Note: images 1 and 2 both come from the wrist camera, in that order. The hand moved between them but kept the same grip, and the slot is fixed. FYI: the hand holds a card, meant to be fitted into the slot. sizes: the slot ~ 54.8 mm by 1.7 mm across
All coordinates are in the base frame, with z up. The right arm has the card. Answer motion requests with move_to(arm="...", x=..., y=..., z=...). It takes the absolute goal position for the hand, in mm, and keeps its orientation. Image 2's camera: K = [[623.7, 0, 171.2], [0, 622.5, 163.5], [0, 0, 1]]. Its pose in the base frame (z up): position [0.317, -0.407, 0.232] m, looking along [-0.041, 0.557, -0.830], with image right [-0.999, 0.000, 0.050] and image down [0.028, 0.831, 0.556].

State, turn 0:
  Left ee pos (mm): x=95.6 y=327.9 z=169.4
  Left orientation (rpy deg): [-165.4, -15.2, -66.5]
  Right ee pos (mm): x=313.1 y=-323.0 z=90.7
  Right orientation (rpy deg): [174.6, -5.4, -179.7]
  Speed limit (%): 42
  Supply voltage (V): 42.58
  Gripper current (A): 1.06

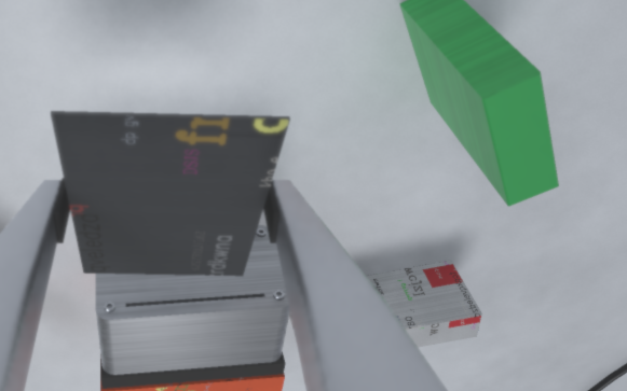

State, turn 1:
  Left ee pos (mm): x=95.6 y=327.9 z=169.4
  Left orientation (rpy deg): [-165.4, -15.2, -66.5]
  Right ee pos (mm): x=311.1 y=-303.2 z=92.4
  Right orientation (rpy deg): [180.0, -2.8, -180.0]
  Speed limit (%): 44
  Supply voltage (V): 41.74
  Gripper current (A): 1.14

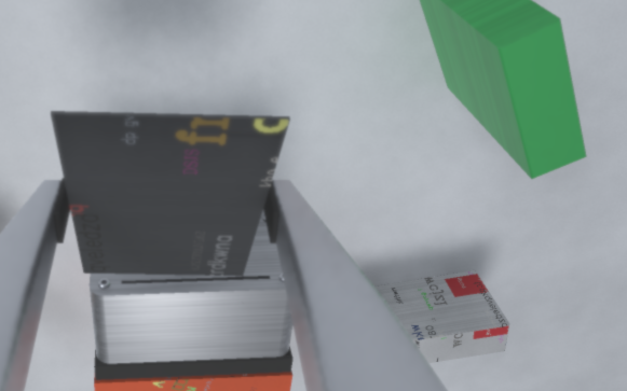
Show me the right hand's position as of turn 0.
x=313.1 y=-323.0 z=90.7

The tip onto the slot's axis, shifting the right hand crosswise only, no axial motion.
move_to(arm="right", x=298.8, y=-303.2, z=81.1)
